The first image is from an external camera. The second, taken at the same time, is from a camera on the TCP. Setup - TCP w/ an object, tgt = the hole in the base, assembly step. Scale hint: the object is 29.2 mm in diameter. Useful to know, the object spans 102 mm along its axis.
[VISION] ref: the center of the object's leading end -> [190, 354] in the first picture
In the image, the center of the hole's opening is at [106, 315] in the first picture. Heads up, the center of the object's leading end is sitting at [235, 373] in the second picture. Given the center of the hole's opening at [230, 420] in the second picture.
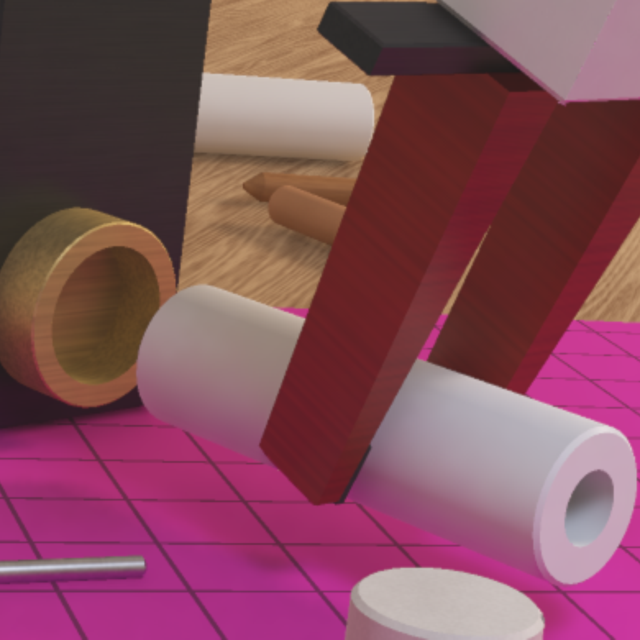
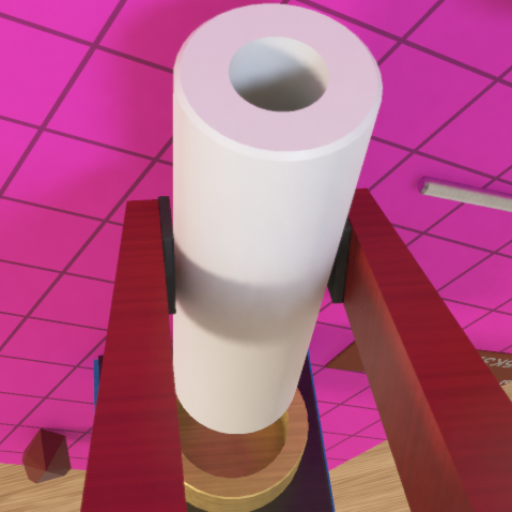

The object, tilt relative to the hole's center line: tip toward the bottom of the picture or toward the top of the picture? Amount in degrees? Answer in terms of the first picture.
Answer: 0°
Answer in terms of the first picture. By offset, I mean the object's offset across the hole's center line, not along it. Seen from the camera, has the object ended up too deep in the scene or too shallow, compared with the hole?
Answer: Too deep
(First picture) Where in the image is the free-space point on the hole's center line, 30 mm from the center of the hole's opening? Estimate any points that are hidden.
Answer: [205, 353]
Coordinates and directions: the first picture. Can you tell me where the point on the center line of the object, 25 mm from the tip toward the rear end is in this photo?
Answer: [277, 388]
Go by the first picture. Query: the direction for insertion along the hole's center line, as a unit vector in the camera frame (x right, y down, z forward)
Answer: [-0.72, -0.20, 0.67]
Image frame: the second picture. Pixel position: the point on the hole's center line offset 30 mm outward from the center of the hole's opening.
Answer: [237, 372]
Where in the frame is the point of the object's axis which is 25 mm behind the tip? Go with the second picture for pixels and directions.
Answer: [242, 325]
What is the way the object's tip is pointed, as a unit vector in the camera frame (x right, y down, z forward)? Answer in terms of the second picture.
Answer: [-0.05, 0.55, 0.83]
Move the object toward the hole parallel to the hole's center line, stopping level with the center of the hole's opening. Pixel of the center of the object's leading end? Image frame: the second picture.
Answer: [229, 414]
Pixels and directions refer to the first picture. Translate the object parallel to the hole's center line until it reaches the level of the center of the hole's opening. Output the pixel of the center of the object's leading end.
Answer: [106, 322]
